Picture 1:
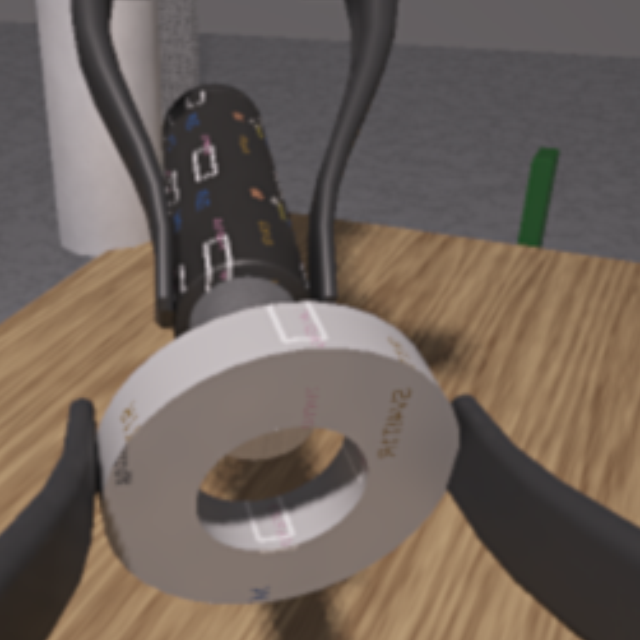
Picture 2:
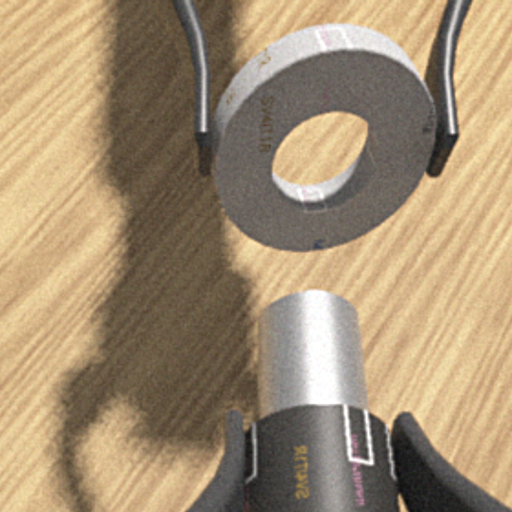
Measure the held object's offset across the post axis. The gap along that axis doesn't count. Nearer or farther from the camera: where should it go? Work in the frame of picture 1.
farther
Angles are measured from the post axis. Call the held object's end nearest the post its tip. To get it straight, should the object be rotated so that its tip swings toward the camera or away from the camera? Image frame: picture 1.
Away from the camera
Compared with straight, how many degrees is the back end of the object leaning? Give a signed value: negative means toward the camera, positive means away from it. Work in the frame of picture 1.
+6.5°
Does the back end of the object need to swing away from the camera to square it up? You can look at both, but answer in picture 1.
No
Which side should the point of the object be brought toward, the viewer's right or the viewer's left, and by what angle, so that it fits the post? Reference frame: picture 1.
The viewer's right, 8.0°
